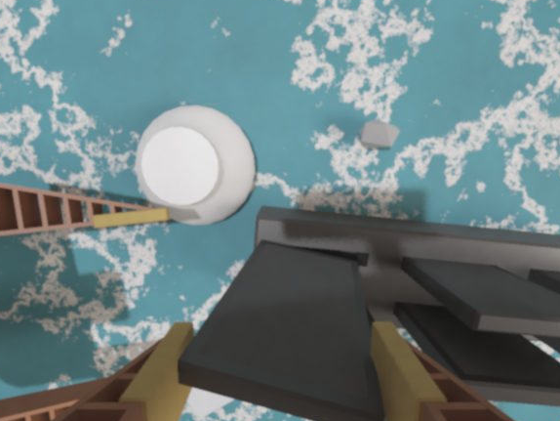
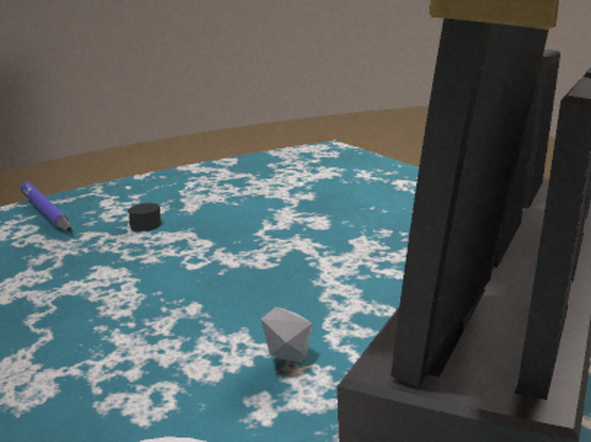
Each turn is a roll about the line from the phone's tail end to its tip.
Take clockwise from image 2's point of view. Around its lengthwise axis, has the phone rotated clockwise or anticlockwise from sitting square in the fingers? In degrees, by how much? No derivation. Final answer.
clockwise, 11°
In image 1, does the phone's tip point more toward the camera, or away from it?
away
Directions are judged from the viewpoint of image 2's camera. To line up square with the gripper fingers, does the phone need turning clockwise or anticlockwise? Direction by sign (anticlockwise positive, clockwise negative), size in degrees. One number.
+11
